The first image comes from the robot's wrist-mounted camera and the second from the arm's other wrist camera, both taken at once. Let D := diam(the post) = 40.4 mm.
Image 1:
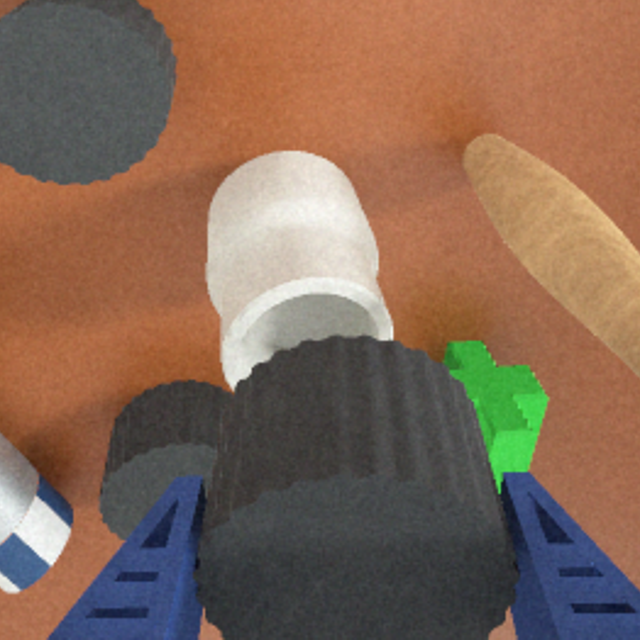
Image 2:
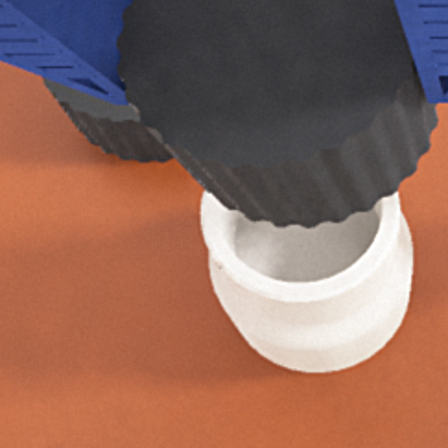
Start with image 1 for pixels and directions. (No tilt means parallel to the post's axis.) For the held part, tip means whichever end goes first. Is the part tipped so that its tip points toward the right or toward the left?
Its tip points toward the right.
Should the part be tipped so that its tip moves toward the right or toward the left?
Its tip should move toward the left.
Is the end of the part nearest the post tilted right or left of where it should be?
right
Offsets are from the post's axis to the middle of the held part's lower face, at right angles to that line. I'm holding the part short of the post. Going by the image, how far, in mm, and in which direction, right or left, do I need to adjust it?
4.3 mm, left
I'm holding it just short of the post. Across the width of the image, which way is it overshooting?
To the right.
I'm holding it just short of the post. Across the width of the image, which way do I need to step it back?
To the left.
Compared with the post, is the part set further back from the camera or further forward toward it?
Further forward
